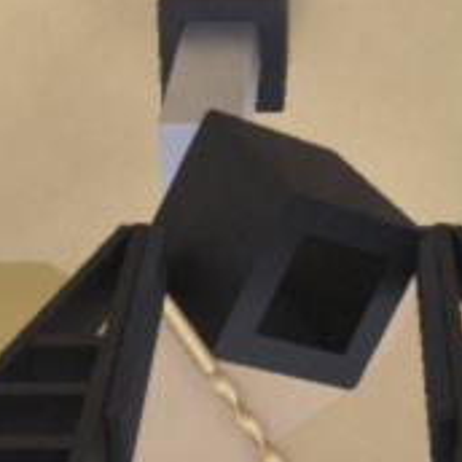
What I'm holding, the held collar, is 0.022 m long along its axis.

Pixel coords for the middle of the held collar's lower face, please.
[239, 201]
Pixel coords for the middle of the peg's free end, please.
[200, 160]
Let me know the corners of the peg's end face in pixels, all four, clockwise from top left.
[157, 123], [241, 123], [243, 197], [161, 197]
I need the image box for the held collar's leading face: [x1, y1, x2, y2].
[134, 105, 338, 290]
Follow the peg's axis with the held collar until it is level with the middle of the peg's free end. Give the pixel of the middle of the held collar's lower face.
[249, 126]
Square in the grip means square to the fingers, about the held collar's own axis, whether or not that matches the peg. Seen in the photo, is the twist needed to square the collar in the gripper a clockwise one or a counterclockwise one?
It's a counterclockwise twist.
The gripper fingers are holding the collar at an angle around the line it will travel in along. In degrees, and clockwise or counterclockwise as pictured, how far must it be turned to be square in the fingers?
30 degrees, counterclockwise
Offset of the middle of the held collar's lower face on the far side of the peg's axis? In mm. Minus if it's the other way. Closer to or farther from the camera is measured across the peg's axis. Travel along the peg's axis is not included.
-6.0
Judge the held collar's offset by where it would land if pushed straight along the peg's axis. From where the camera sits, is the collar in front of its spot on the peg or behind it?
in front
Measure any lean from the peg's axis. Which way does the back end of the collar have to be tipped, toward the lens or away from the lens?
Away from the lens
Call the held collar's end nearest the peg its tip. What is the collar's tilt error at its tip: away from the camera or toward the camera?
The tip is off by 6° away from the camera.
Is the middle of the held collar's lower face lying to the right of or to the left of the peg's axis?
right
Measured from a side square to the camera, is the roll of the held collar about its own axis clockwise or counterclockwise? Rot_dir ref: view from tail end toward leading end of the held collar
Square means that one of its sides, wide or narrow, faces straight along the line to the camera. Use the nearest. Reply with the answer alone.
counterclockwise
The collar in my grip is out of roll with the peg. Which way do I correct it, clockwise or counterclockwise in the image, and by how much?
Counterclockwise, by 30°.
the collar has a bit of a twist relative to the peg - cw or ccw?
cw
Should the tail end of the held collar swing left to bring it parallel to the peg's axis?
yes
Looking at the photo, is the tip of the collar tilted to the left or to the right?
To the left.
